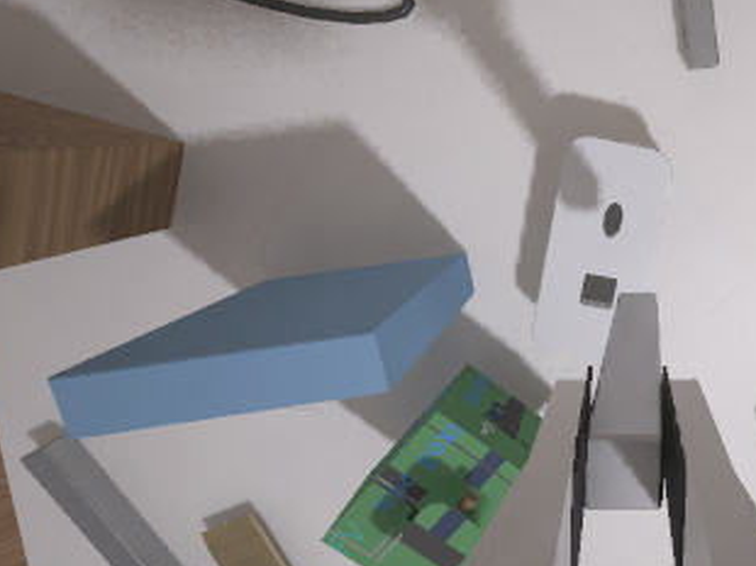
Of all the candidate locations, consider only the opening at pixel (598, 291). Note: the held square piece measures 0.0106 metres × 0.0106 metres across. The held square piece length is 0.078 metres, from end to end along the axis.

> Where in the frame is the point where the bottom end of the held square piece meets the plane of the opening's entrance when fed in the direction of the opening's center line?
(635, 269)
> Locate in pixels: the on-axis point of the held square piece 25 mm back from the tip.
(634, 341)
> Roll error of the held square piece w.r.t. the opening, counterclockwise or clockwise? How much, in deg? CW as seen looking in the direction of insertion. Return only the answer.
10.0° counterclockwise
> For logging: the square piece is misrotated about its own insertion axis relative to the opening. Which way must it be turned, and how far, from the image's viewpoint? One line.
clockwise 10.0 degrees
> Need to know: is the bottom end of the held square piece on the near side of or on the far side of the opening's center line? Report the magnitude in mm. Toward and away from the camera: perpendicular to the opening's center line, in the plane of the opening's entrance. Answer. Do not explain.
9 mm to the near side
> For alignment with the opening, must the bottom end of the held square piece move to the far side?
Yes
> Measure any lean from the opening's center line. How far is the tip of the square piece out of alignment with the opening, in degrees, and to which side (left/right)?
2.7 degrees, right
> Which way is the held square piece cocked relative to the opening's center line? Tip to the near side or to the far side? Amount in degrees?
4.2° to the far side
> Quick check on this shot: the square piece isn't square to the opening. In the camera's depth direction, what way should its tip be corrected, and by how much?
Toward the camera, 4.2°
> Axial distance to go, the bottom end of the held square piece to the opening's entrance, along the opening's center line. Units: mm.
Hard to tell from this far: roughly 30 to 50 mm. A closer look would settle it.
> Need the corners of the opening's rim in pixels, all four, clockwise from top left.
(584, 272), (618, 279), (611, 310), (578, 304)
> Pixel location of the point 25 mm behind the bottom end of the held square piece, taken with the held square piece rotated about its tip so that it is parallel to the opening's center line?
(639, 349)
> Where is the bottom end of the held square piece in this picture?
(637, 311)
